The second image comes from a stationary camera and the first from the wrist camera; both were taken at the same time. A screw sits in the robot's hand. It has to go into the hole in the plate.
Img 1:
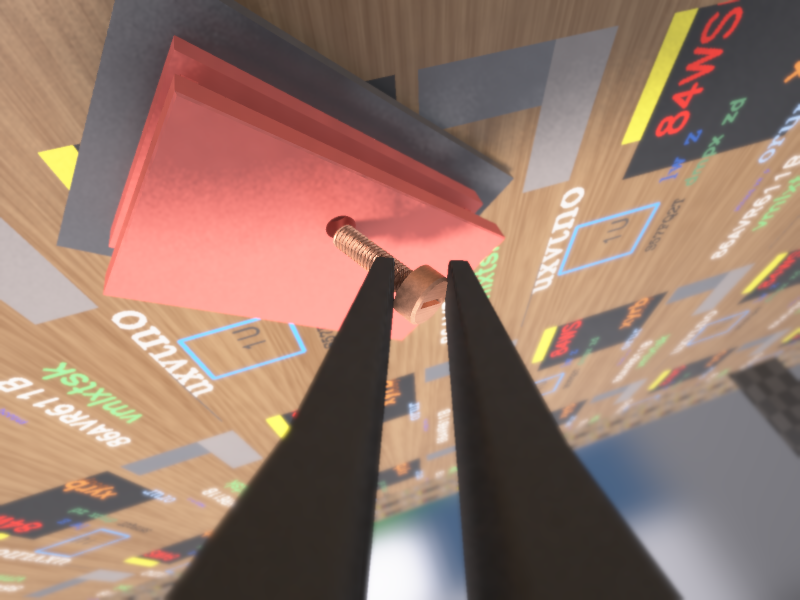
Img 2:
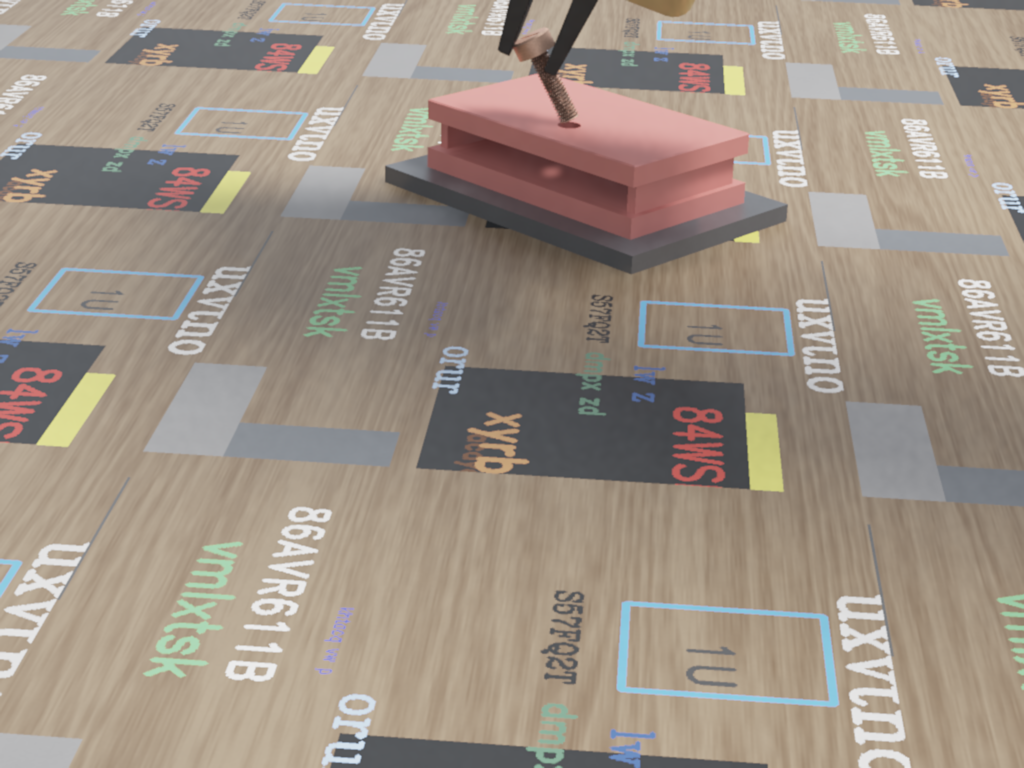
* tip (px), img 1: (342, 235)
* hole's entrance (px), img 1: (340, 227)
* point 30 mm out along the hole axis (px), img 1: (378, 336)
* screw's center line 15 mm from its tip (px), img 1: (390, 271)
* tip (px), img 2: (570, 119)
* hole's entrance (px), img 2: (569, 125)
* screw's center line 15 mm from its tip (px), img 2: (547, 72)
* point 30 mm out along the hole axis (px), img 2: (573, 21)
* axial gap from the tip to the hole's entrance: 1.4 mm
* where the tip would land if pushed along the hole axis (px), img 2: (569, 124)
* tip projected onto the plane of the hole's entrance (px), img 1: (341, 231)
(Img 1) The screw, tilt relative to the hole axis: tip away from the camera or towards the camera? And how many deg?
5° towards
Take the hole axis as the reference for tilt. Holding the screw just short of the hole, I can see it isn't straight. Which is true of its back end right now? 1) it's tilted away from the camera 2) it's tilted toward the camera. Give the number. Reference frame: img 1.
1
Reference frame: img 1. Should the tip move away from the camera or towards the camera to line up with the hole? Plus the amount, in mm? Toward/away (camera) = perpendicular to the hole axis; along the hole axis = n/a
1.1 mm towards
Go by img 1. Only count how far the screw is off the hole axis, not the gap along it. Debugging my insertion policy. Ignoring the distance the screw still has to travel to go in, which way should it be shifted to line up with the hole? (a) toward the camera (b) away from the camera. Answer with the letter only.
a
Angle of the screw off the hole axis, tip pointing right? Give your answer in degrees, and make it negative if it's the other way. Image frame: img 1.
-28
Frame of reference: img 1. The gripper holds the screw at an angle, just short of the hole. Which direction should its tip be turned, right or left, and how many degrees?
Right, 28 degrees
